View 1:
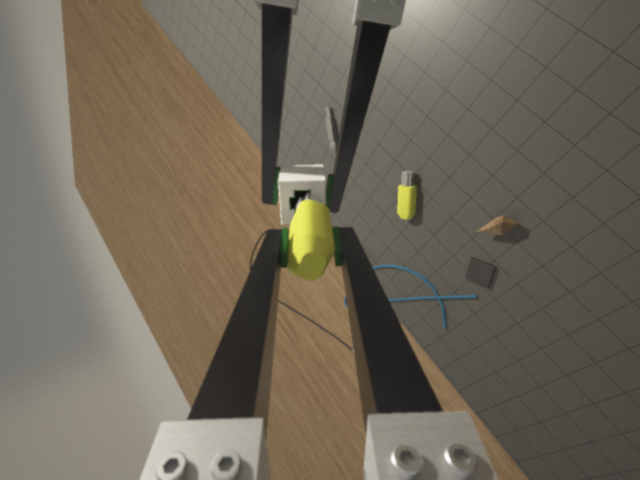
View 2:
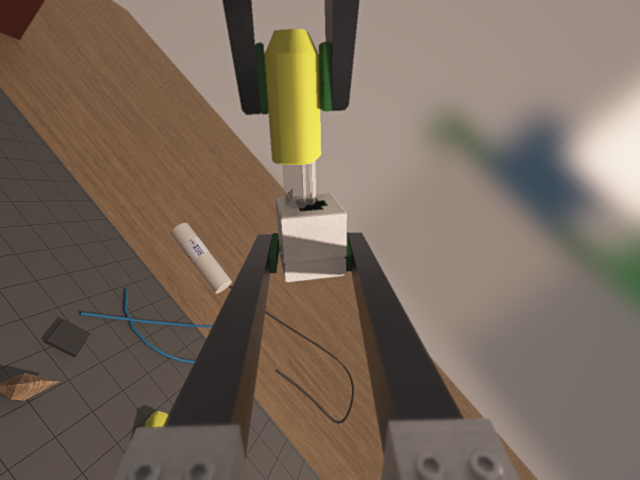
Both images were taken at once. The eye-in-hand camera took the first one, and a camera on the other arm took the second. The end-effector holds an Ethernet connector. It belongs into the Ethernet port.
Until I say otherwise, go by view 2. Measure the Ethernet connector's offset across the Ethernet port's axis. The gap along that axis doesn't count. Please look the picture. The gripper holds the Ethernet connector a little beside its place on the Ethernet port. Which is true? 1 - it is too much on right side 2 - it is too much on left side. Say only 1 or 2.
2
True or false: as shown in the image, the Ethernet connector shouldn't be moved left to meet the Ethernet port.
True
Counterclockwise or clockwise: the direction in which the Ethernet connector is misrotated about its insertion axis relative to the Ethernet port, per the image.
clockwise
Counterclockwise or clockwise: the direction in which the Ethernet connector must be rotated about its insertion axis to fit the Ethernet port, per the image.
counterclockwise
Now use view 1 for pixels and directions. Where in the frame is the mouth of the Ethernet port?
[302, 203]
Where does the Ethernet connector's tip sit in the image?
[309, 205]
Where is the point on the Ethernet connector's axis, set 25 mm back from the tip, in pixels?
[310, 230]
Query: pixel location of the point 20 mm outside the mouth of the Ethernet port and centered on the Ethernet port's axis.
[302, 222]
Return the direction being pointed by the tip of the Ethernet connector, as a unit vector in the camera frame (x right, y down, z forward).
[-0.02, -0.49, 0.87]
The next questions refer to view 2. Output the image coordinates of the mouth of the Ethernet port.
[308, 204]
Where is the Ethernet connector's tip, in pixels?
[299, 202]
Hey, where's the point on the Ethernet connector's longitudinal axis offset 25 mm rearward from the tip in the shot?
[295, 127]
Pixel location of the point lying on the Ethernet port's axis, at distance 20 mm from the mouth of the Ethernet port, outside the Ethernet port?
[306, 145]
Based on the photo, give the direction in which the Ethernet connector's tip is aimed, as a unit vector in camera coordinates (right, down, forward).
[0.03, 0.91, 0.41]
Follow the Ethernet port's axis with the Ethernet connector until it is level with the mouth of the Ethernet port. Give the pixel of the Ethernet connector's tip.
[299, 204]
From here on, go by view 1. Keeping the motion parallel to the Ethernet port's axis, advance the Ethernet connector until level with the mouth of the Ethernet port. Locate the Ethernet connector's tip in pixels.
[309, 204]
